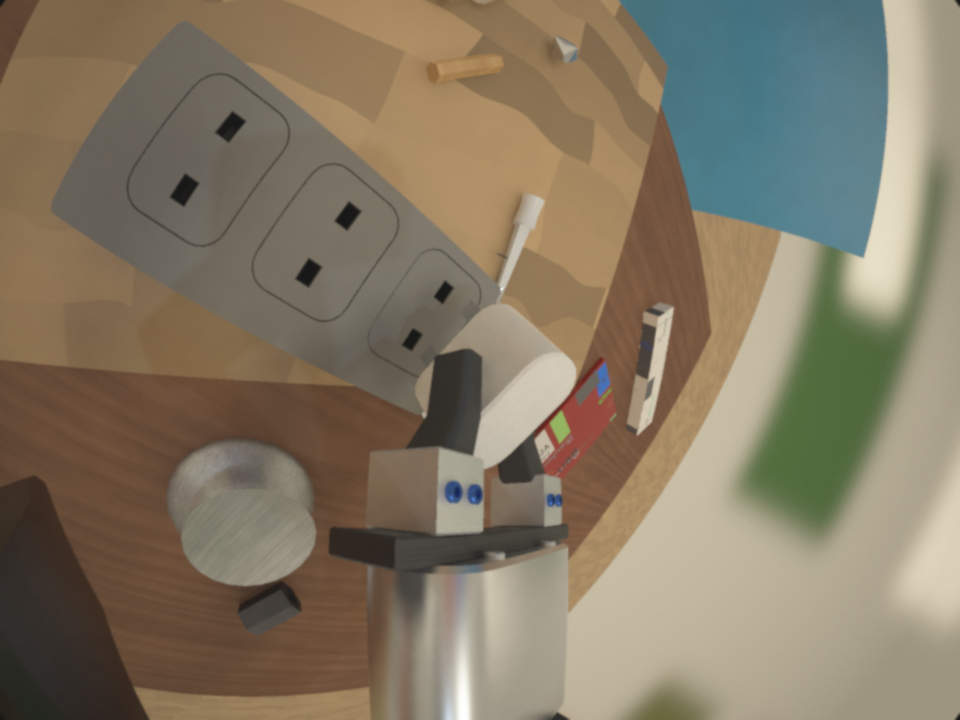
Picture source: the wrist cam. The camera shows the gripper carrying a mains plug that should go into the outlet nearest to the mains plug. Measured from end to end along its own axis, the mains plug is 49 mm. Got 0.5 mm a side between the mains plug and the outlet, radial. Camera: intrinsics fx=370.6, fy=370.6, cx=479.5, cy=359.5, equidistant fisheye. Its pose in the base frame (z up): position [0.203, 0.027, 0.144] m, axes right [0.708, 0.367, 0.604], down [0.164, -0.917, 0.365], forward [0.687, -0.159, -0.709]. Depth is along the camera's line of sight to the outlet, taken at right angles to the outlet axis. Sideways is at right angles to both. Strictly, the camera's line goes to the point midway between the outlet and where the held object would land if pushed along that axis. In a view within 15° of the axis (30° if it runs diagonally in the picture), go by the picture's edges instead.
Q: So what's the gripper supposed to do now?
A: Tilt the mains plug's rear end 14° toward the top of the picture, pivoting on its leading end. Shift the mains plug 1 mm toward the top of the picture and 3 mm to the near side. Then guide it straight in.
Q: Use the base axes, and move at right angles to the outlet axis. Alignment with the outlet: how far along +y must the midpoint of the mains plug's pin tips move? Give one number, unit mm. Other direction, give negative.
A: 2
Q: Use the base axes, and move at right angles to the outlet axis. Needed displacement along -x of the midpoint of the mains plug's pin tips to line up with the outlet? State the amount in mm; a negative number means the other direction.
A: 3
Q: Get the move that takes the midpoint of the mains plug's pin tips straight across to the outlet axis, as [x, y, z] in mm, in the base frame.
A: [-2.7, 1.7, 0.0]
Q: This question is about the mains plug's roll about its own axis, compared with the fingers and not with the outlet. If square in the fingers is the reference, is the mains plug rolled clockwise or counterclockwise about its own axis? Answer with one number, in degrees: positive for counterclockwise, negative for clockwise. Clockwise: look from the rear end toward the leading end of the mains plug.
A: 1
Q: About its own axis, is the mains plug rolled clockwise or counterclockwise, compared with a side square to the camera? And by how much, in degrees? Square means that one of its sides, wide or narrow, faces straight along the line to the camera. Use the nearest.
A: 12° counterclockwise
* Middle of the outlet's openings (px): (428,315)
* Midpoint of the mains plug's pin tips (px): (448,330)
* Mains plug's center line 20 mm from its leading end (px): (471,360)
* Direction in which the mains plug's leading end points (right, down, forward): [-0.45, -0.55, 0.70]
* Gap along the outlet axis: 11 mm
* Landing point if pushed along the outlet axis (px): (432,321)
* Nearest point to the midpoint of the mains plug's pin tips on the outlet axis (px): (443,324)
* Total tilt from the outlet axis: 14°
